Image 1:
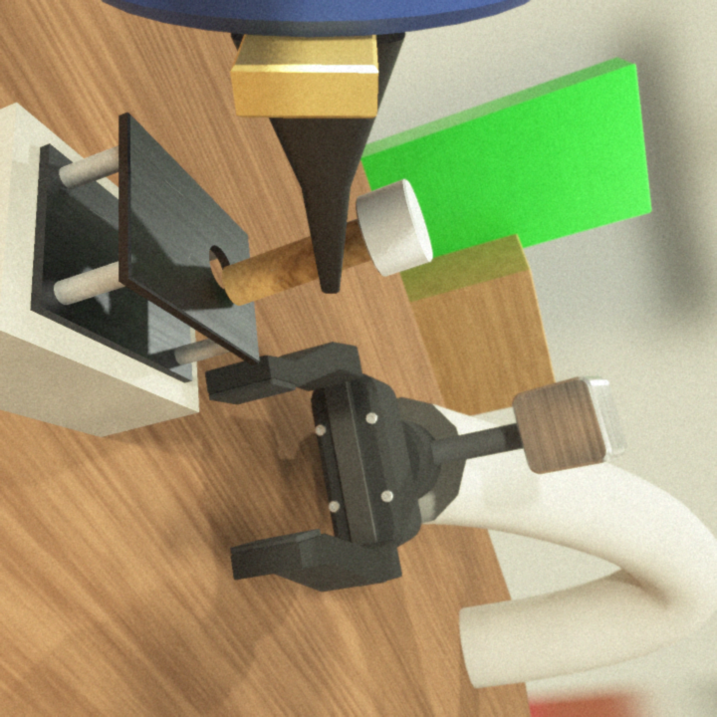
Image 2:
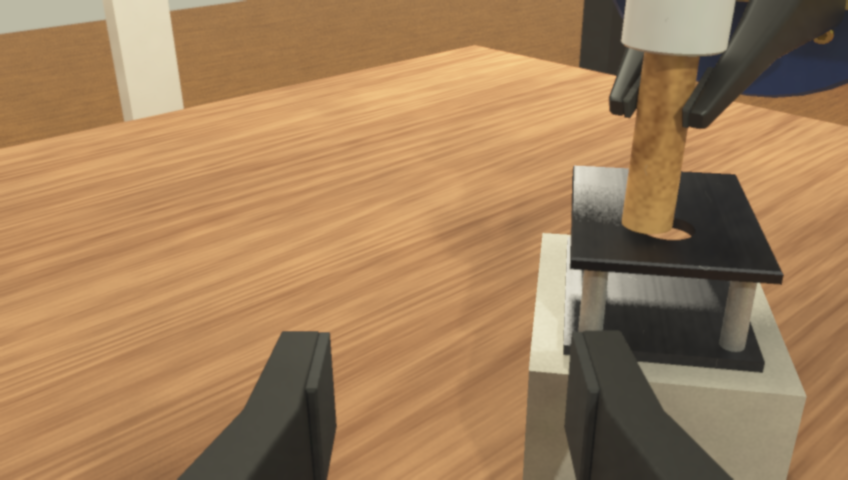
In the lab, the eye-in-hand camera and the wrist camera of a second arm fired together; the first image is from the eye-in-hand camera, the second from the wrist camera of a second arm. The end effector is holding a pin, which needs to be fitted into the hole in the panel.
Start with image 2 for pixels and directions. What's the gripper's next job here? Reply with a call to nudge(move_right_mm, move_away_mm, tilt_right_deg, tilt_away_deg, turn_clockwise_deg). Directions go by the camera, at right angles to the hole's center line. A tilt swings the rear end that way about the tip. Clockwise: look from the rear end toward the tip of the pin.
nudge(4.1, 3.0, -1, -2, 0)
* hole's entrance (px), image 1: [221, 267]
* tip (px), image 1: [233, 286]
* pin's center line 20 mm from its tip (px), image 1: [305, 260]
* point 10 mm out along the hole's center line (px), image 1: [257, 256]
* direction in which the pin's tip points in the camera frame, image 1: [-0.92, 0.28, 0.27]
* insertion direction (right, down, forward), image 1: [-0.94, 0.24, 0.24]
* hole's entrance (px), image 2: [666, 227]
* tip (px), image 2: [646, 224]
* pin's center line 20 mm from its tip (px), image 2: [660, 131]
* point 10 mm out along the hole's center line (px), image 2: [672, 183]
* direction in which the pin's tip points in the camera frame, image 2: [-0.02, 0.91, 0.41]
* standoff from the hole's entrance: 2 mm
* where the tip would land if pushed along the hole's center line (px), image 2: [645, 231]
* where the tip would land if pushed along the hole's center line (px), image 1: [227, 287]
